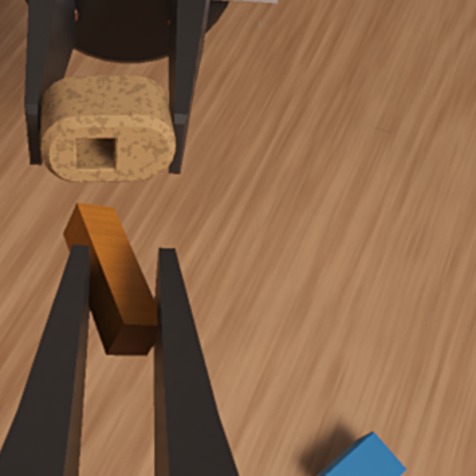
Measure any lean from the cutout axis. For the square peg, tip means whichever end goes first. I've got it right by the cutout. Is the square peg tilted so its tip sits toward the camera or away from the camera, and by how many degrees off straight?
Tip away from the camera, 2°
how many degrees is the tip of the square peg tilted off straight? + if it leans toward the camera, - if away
-2°
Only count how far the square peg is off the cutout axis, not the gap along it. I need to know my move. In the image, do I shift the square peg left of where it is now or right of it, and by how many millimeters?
Right of it, 2.6 mm
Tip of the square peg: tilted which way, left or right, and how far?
12° to the left
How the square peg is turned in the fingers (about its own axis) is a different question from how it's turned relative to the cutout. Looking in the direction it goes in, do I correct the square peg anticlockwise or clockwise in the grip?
anticlockwise
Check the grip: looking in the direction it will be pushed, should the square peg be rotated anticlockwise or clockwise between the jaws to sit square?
It should be rotated anticlockwise between the jaws.
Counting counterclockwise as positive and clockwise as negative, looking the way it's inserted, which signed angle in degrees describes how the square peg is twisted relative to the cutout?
-22°
